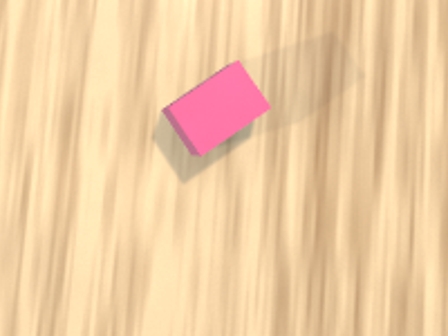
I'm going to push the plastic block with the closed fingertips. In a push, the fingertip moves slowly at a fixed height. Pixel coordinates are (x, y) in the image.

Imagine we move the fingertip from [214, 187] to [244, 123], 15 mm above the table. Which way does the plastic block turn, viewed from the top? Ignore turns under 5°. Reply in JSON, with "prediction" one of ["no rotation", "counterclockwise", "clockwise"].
{"prediction": "counterclockwise"}
